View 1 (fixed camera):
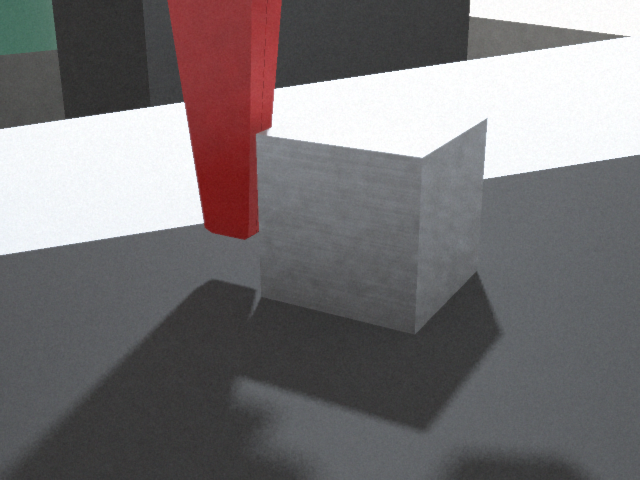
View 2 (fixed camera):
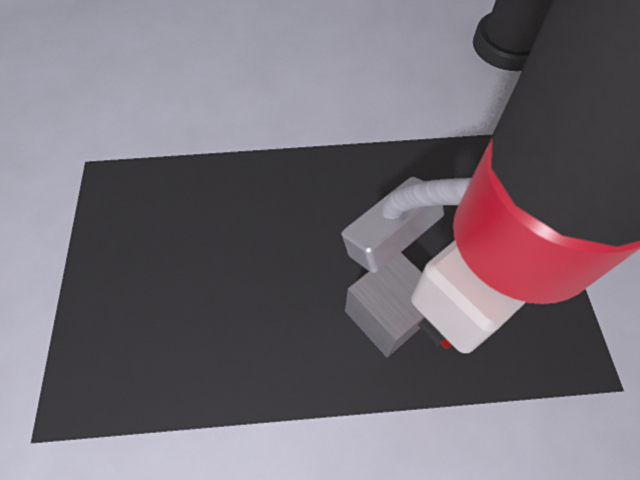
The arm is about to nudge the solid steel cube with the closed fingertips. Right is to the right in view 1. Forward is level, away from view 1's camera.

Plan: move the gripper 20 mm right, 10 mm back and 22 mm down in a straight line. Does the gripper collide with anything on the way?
Yes.
